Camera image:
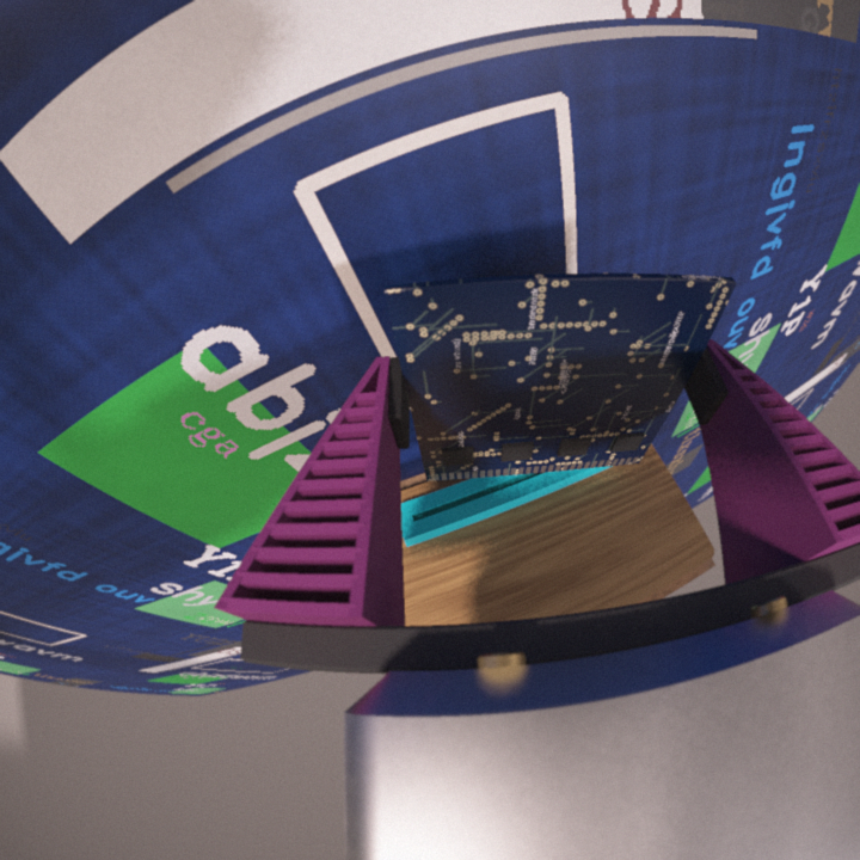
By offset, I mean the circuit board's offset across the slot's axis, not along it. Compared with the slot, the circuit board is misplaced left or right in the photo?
Right
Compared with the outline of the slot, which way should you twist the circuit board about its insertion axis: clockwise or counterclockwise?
Twist it counterclockwise.
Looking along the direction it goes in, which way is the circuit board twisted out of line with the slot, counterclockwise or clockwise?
It's twisted 18° clockwise out of line.
